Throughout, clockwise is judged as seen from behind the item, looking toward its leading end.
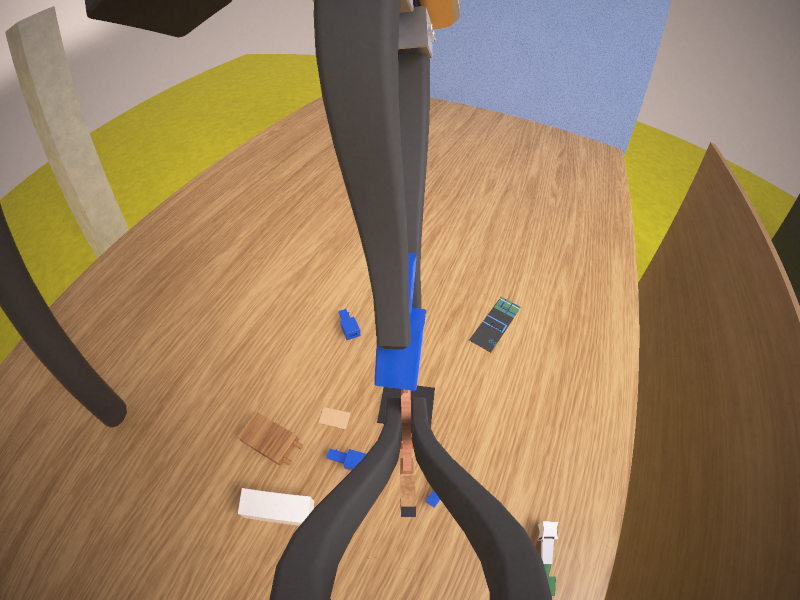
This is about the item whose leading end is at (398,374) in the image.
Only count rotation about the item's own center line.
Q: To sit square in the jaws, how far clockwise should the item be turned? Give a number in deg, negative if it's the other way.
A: +3

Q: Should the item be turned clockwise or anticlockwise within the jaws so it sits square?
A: Clockwise
